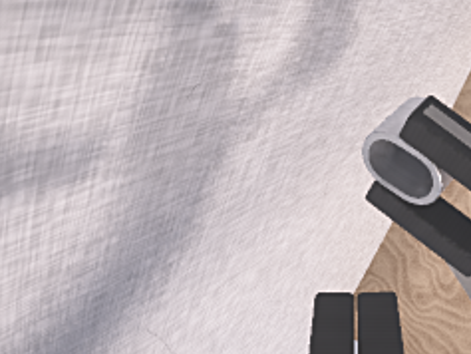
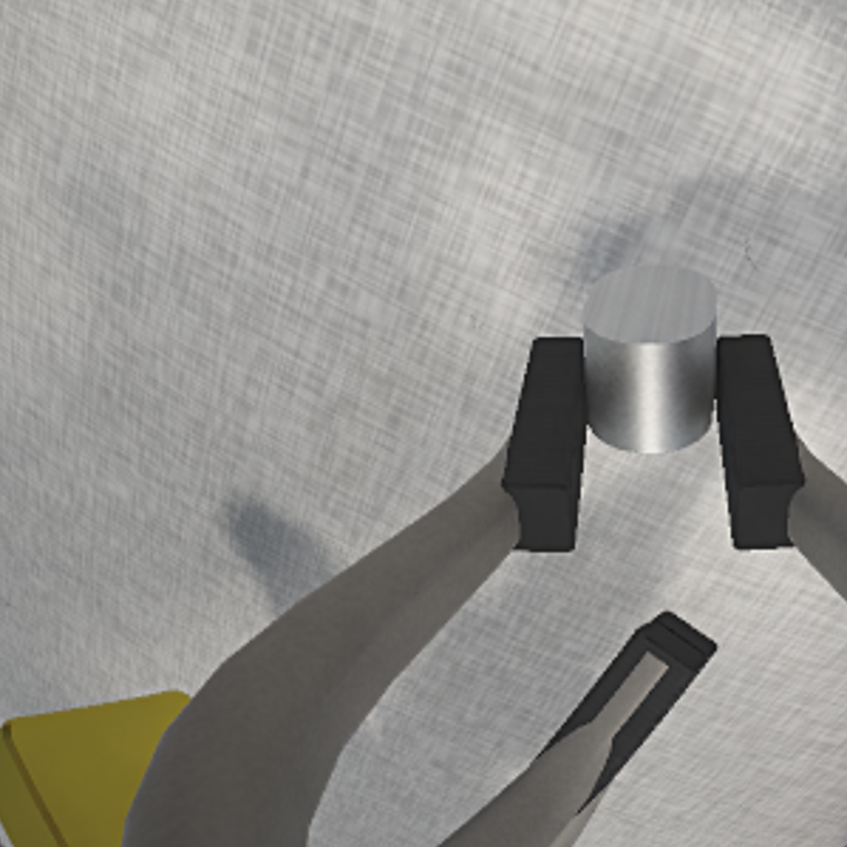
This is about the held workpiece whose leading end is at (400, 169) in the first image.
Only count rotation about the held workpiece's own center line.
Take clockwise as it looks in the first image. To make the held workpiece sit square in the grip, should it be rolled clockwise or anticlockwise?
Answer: clockwise

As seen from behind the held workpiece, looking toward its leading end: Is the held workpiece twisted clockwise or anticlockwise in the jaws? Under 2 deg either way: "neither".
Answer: clockwise
